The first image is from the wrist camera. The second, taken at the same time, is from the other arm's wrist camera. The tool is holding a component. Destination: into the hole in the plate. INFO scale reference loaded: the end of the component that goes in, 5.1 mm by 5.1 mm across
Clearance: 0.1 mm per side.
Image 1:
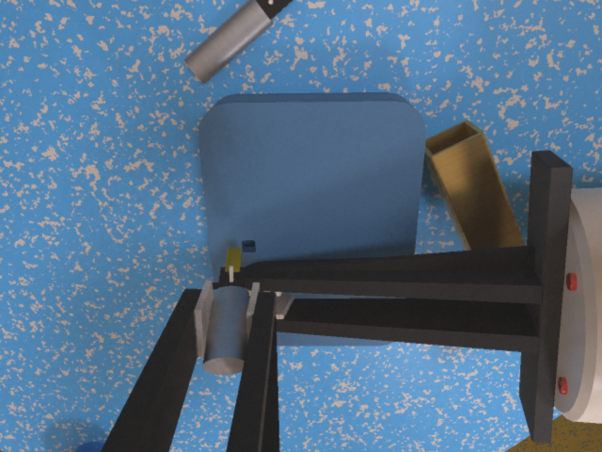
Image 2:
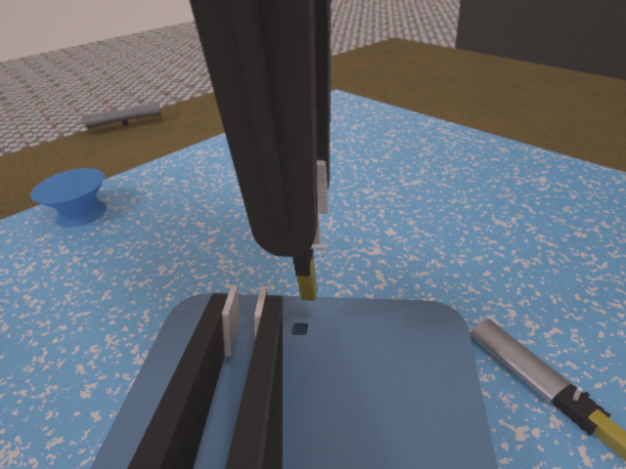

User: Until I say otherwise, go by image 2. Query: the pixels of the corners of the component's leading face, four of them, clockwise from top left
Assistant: x=302, y=288, x=318, y=289, x=315, y=301, x=300, y=300
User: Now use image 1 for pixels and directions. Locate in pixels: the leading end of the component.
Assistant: x=234, y=253
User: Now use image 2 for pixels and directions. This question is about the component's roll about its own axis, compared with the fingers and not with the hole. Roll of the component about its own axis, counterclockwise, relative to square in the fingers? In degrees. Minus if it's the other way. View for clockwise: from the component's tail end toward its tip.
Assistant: 0
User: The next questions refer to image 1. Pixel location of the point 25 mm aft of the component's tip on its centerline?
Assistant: x=231, y=291
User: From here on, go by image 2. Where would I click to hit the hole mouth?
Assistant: x=299, y=328
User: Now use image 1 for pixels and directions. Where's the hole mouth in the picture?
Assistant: x=248, y=246
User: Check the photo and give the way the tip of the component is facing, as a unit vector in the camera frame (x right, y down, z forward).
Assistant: [-0.09, -0.42, 0.90]
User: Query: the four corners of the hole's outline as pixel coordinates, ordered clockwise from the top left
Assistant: x=241, y=240, x=255, y=240, x=255, y=252, x=242, y=252
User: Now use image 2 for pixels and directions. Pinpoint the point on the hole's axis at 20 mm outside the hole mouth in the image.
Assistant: x=293, y=285
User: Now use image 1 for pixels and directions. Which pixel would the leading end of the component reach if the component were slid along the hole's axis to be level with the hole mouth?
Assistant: x=239, y=237
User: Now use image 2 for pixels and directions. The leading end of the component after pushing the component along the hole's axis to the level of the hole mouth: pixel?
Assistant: x=312, y=321
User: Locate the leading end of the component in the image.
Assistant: x=309, y=294
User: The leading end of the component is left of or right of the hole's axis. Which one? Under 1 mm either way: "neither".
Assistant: right
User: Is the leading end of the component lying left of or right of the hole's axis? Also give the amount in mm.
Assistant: 4 mm right
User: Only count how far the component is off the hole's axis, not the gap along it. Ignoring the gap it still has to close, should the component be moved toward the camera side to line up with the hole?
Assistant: Yes
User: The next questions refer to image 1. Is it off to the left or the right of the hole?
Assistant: left
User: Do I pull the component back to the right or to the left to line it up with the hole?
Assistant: right
